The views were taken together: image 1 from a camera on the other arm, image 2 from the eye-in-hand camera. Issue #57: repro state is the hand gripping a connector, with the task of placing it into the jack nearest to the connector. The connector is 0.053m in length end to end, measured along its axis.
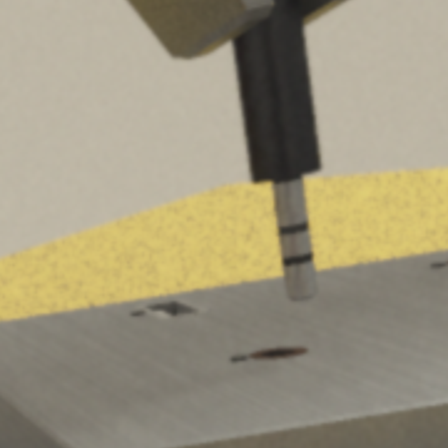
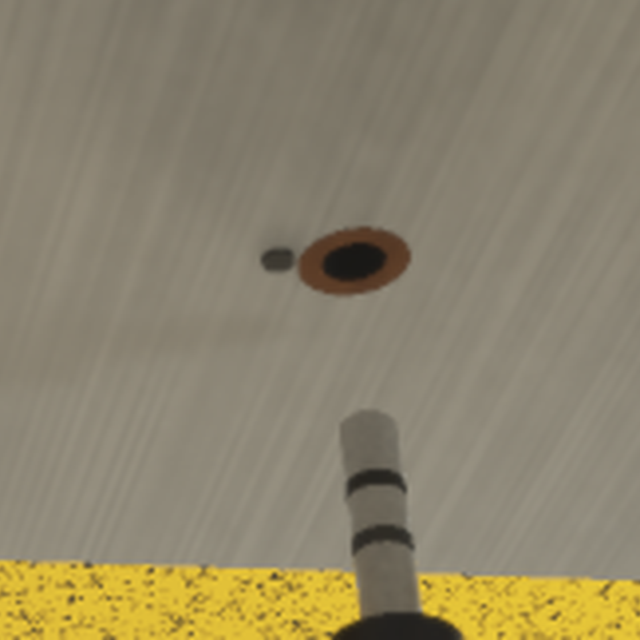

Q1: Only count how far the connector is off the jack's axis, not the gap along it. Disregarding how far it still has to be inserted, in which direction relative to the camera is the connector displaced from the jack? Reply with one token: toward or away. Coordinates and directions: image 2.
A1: away
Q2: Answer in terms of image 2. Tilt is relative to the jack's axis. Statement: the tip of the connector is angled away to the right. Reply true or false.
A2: true
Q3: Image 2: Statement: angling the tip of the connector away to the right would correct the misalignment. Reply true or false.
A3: false
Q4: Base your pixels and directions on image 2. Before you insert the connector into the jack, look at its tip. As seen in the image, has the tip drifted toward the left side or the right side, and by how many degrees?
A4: The right side, 3 degrees
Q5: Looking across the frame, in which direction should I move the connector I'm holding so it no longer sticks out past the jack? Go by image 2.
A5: To the right.
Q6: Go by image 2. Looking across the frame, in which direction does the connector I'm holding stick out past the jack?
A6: To the left.
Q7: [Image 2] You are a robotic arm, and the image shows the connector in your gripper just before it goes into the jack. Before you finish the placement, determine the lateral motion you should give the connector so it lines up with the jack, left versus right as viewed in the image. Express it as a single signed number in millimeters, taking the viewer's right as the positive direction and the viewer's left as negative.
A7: +1.0 mm
